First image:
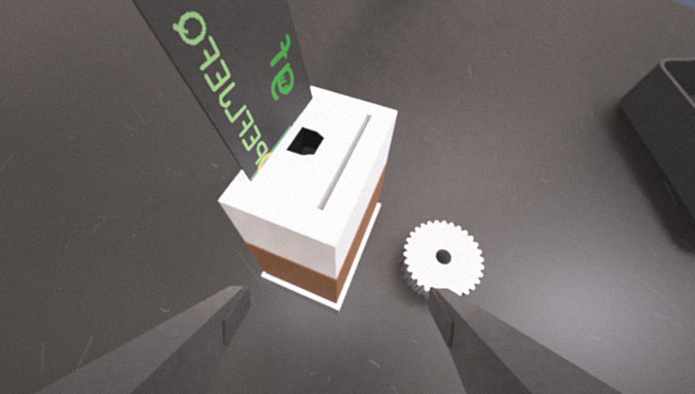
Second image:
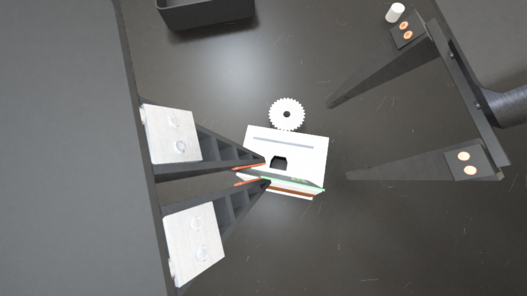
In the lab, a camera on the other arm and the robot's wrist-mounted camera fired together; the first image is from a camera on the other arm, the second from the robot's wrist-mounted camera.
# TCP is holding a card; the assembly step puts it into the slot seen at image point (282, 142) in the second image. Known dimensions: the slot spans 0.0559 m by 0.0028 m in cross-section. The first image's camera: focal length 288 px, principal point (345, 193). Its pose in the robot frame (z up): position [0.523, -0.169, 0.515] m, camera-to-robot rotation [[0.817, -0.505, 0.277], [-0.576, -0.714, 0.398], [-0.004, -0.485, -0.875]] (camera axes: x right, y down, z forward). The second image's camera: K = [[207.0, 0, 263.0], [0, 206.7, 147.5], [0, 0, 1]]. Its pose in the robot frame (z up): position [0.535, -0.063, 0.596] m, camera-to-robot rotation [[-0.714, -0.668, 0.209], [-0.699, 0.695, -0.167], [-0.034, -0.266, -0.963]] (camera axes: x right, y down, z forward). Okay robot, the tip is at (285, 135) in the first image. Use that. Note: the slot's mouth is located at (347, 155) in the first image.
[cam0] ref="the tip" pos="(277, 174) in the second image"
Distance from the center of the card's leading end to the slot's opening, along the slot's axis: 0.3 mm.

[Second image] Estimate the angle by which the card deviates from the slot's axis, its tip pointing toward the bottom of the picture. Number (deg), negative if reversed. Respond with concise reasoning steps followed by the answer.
Tip at (277, 174)
50 mm back along its center line: (271, 175)
If it were straight, that would be at (274, 161)
The difference has a component of 13.6 px toward the bottom of the picture
At about 1.57 px/mm, that's 13.6 / 1.57 = 8.7 mm
Its tail end leans asin(8.7 / 50) = 10° that way, so its tip points toward the top of the picture
Answer: -10

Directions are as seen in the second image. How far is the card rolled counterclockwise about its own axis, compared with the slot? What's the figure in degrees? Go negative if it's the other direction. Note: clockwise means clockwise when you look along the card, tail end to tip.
-1

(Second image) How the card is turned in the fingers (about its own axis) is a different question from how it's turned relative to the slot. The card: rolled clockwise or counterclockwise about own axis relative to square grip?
Clockwise

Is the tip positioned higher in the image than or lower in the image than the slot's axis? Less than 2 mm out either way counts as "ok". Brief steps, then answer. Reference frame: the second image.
Tip at (277, 174), slot at (282, 142)
Gap along the axis ≈ 0.3 mm
Pushed straight in, it lands at (277, 174)
Its miss has a component of 31.6 px toward the bottom of the picture
Scale that way ≈ 1.1 px/mm
Offset = 31.6 / 1.1 = 28.7 mm
Answer: Lower

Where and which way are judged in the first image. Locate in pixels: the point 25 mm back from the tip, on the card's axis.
(264, 84)

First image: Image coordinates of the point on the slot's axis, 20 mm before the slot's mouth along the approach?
(349, 119)

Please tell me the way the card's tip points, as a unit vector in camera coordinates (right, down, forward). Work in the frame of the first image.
[0.14, 0.59, 0.80]

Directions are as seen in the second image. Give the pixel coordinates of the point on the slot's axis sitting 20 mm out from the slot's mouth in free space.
(282, 134)

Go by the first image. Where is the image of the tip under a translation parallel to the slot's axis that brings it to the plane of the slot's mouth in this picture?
(285, 136)

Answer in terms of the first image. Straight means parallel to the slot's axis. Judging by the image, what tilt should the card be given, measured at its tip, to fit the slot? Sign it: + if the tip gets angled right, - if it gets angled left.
-9°

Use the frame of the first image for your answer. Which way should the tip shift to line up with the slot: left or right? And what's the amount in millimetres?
Right, 25.8 mm

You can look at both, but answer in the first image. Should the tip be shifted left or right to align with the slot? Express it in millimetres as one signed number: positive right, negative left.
25.8
